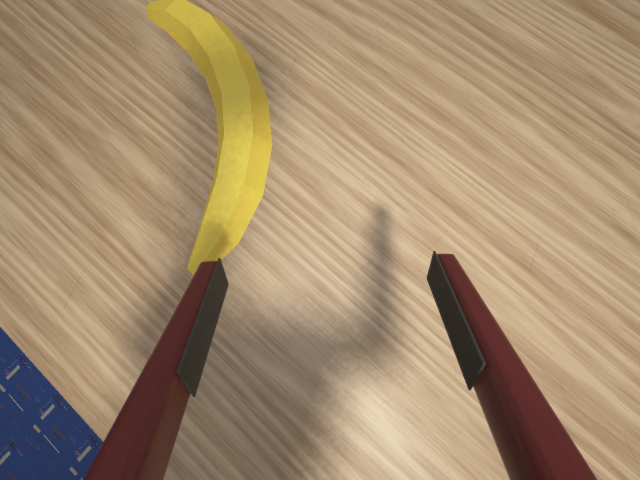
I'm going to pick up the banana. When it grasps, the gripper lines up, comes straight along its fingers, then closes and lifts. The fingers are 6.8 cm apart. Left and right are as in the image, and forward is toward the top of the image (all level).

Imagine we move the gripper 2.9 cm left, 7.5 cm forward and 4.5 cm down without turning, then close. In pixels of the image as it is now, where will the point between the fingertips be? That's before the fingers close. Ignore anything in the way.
(270, 132)

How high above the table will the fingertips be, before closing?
1.0 cm

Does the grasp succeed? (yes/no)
yes

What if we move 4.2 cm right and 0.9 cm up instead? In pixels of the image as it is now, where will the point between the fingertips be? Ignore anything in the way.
(464, 264)

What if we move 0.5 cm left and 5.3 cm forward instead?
(312, 123)

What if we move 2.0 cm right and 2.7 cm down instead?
(374, 274)

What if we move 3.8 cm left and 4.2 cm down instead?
(245, 277)
